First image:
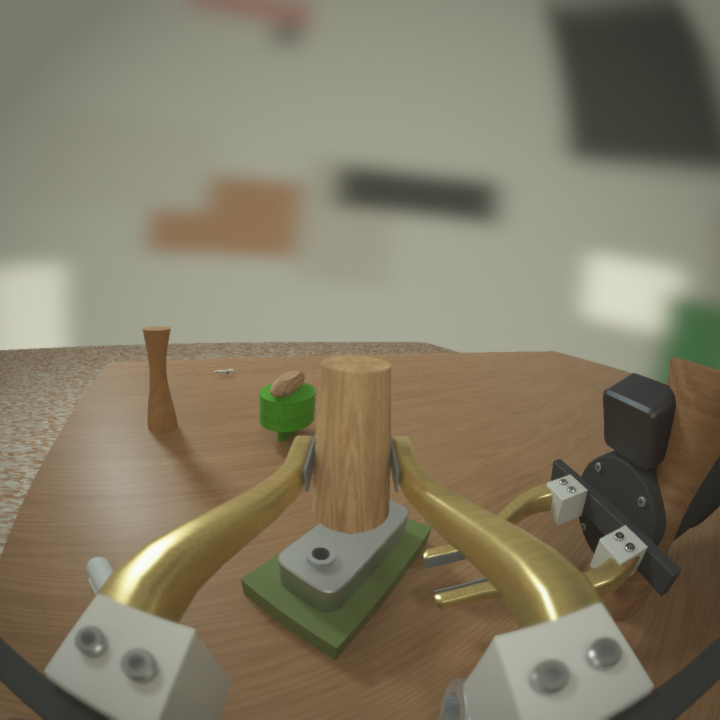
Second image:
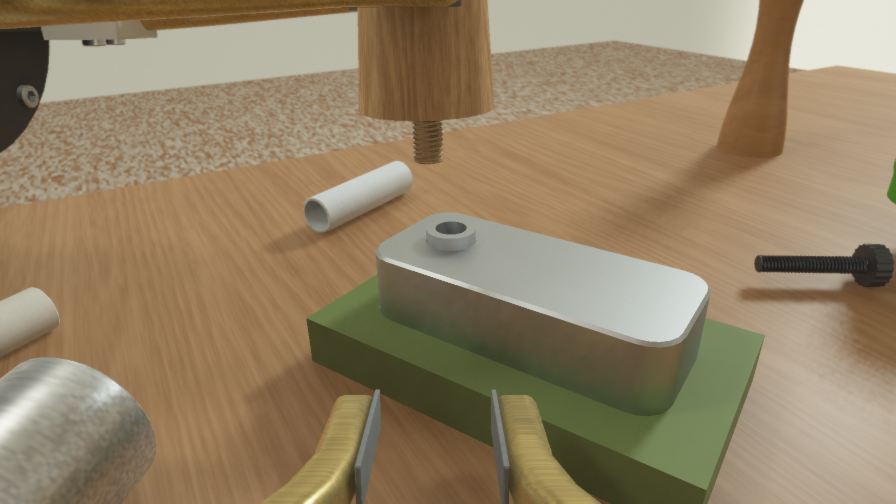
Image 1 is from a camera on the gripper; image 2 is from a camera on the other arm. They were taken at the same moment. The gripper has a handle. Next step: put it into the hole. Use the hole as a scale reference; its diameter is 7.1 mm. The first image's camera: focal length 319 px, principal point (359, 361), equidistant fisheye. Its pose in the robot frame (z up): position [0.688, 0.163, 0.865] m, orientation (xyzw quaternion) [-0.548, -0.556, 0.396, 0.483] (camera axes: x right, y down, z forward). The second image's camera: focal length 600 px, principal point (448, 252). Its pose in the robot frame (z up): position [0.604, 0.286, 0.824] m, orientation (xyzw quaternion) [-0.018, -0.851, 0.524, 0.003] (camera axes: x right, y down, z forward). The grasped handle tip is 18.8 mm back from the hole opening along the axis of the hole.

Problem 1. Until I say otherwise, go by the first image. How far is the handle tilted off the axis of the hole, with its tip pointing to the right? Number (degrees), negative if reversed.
3.6
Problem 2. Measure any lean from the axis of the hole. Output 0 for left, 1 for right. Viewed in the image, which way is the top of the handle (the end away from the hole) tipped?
0
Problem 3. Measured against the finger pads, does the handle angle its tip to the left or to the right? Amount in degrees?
2.3 deg left
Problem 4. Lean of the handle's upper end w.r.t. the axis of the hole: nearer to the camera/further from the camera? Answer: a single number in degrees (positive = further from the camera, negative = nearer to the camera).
-0.7
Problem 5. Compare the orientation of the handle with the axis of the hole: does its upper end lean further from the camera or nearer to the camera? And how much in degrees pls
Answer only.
0.7 deg nearer
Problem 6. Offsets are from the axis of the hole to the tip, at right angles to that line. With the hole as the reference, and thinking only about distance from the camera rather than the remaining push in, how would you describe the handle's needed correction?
Further from the camera
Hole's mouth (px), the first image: (320, 553)
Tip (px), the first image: (349, 528)
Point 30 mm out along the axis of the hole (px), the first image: (324, 495)
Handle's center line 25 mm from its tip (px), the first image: (352, 470)
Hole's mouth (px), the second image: (451, 227)
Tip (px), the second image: (428, 160)
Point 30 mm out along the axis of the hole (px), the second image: (449, 92)
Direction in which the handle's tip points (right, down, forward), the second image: [0.03, 0.92, 0.39]
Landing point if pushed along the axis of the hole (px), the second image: (431, 247)
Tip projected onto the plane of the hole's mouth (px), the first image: (345, 563)
